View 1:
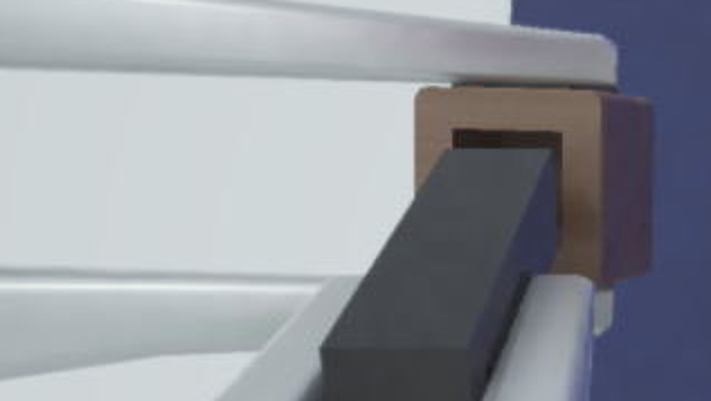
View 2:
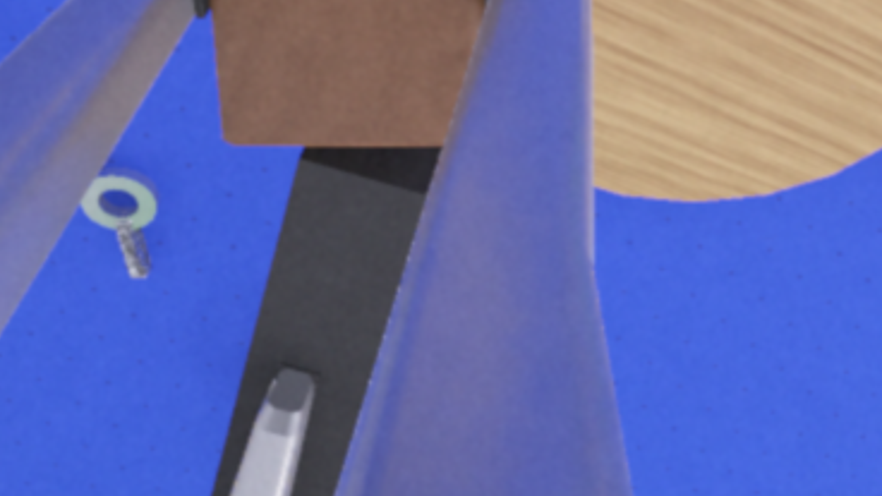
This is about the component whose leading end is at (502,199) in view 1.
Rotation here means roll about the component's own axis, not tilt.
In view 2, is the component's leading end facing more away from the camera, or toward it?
Toward
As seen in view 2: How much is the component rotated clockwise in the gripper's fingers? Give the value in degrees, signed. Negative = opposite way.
0
